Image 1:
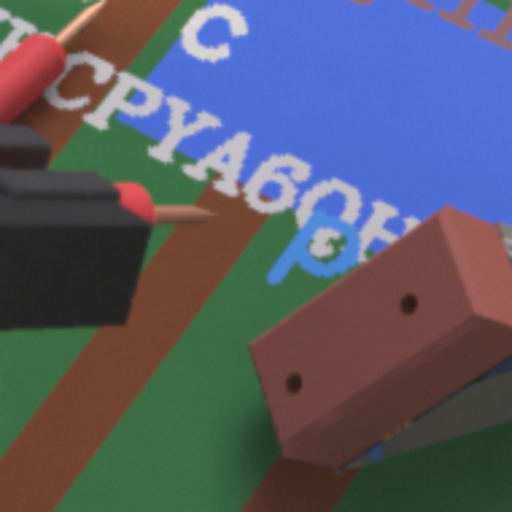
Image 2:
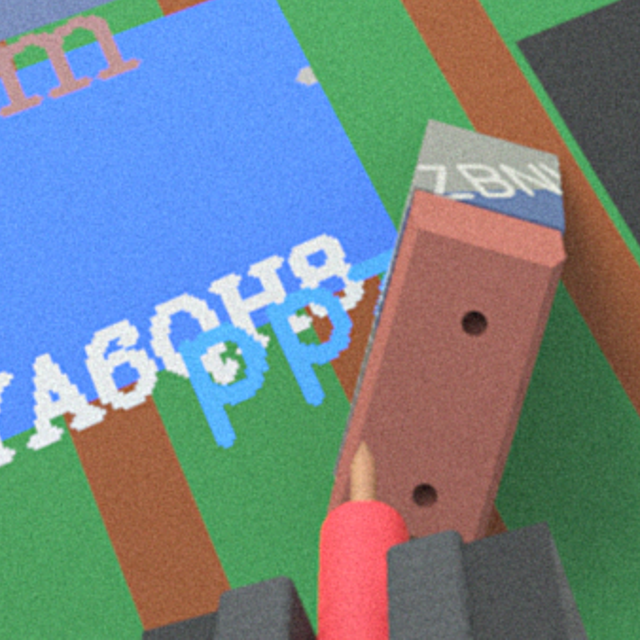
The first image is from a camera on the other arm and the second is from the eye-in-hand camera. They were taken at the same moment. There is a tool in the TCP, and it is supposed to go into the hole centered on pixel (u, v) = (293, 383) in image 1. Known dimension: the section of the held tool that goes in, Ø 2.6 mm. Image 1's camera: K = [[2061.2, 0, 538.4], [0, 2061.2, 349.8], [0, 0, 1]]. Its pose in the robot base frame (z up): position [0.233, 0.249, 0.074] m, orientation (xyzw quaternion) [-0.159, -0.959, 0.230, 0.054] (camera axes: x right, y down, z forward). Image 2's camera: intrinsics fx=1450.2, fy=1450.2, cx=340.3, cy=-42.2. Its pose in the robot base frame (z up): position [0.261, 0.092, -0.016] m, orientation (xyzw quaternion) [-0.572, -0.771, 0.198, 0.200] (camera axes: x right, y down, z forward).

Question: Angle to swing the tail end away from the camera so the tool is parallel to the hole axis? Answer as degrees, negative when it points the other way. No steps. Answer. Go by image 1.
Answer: -3
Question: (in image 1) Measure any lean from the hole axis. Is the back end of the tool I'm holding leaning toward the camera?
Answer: No.
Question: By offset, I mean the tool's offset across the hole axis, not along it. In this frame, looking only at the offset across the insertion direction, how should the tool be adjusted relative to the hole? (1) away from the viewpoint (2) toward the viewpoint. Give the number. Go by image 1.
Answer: 1
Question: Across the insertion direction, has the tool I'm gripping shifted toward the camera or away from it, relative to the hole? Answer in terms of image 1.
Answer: It has shifted toward the camera.
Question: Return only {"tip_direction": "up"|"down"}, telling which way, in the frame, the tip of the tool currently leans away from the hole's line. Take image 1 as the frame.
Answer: {"tip_direction": "up"}
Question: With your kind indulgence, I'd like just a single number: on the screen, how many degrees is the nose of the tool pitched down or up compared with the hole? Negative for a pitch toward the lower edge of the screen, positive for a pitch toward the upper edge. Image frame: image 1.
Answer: +15°
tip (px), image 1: (216, 216)
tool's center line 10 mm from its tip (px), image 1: (160, 215)
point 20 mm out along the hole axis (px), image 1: (204, 358)
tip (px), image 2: (363, 442)
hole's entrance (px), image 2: (424, 496)
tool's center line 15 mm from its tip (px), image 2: (364, 539)
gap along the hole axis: 32 mm
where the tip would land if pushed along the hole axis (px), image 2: (383, 343)
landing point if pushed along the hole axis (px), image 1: (358, 267)
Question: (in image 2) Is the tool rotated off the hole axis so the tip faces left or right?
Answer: left
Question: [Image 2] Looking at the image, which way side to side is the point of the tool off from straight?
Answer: Left
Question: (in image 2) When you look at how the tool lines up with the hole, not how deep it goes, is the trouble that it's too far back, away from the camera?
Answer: No
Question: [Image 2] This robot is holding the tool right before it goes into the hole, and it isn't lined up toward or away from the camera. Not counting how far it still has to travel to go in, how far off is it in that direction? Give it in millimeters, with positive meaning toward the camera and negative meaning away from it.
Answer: +19 mm
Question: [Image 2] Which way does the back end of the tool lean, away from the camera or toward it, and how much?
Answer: Away from the camera, 13 degrees.
